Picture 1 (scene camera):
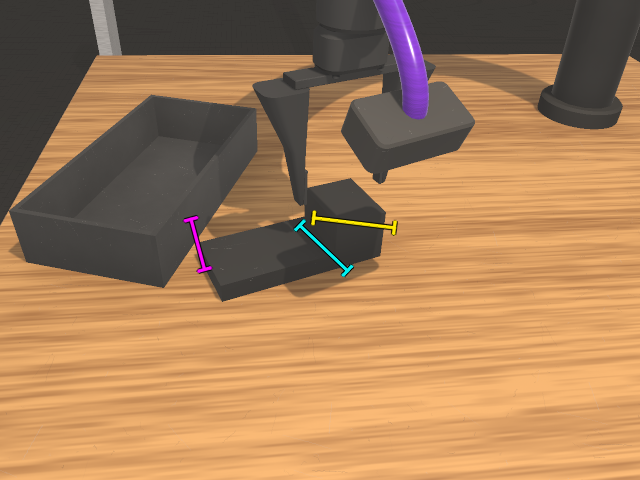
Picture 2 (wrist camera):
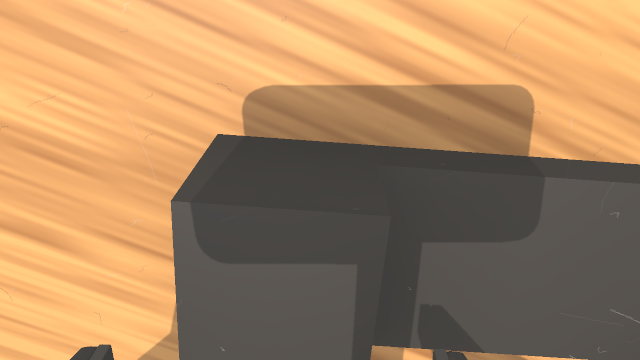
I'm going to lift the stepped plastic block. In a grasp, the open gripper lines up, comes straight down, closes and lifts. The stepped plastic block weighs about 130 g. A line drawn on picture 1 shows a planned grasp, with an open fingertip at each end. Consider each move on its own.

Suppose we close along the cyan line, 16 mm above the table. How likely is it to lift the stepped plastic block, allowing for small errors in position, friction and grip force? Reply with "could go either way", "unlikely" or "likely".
unlikely

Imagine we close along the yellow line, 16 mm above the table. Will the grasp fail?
Yes.
